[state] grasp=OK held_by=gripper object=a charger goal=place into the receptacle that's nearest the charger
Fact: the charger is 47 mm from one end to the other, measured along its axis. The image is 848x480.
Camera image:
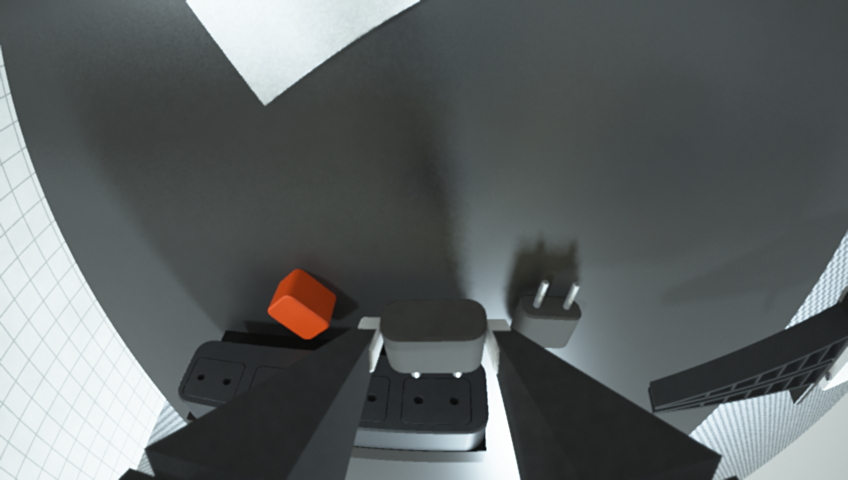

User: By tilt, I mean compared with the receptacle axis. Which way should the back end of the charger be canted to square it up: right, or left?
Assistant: It should be canted right.

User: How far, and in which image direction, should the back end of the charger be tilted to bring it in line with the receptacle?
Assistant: 2° to the right

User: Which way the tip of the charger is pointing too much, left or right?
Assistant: It points too much to the right.

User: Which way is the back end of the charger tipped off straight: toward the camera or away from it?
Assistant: The back end is tipped toward the camera.

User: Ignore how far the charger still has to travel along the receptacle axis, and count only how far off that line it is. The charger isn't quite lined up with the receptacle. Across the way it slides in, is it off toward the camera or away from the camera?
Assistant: toward

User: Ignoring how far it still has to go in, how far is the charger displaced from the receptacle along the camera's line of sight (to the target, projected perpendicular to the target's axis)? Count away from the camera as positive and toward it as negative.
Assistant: -4 mm
